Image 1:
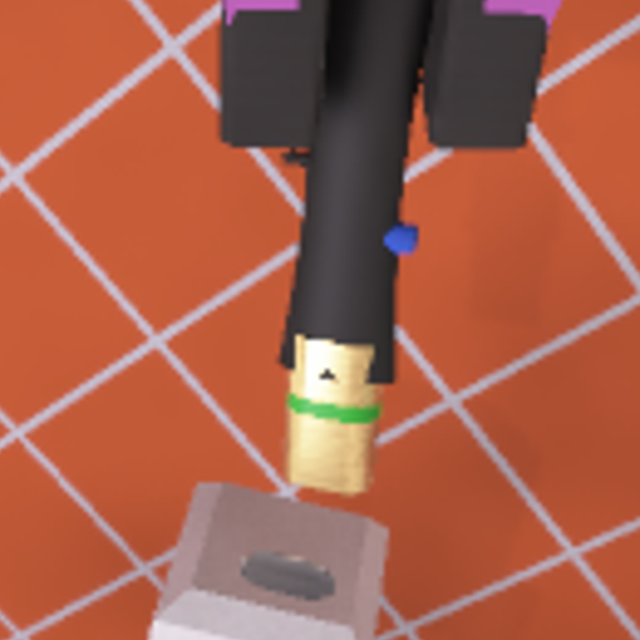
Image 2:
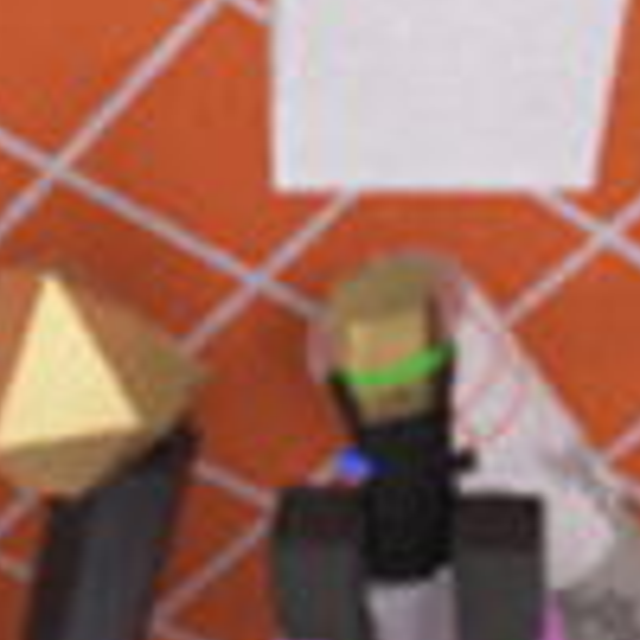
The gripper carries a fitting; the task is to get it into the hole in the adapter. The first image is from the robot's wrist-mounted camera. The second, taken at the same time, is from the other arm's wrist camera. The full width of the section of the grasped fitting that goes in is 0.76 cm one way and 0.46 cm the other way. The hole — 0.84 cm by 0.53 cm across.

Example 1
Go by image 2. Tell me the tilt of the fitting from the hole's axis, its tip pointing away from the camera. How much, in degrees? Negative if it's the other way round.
-9
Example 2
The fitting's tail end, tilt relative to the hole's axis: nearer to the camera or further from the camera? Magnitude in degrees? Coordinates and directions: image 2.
9° further
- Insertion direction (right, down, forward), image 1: [-0.17, 0.77, 0.61]
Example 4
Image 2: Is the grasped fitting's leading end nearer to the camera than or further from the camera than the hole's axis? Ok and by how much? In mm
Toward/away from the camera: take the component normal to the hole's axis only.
2.4 mm nearer
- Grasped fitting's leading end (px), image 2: [381, 291]
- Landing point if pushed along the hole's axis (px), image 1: [296, 593]
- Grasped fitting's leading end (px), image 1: [327, 479]
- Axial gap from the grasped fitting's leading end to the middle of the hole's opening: 12.2 mm
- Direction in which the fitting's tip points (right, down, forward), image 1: [-0.04, 0.87, 0.48]
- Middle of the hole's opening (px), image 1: [287, 575]
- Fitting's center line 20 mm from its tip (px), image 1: [348, 239]
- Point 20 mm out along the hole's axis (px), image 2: [387, 342]
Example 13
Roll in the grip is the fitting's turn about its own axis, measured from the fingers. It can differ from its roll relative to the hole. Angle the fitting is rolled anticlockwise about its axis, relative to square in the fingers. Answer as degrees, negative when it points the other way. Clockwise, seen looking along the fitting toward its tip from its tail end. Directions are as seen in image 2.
-23
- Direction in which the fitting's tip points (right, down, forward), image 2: [-0.14, -0.53, -0.84]
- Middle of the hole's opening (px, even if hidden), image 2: [406, 133]
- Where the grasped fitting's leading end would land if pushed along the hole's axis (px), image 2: [392, 158]
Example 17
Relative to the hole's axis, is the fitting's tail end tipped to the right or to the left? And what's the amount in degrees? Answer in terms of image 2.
8° right
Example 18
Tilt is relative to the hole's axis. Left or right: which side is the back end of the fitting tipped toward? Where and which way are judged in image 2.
Right
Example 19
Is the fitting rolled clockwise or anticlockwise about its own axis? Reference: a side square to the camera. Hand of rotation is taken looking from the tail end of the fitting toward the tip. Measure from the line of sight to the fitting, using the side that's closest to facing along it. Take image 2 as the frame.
Clockwise
